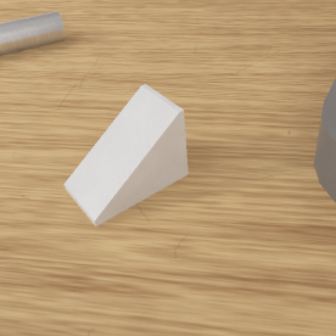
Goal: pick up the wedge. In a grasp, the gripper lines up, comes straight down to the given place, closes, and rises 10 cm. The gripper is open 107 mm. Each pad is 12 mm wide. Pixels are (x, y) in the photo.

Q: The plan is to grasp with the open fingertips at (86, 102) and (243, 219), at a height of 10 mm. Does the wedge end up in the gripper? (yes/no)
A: yes
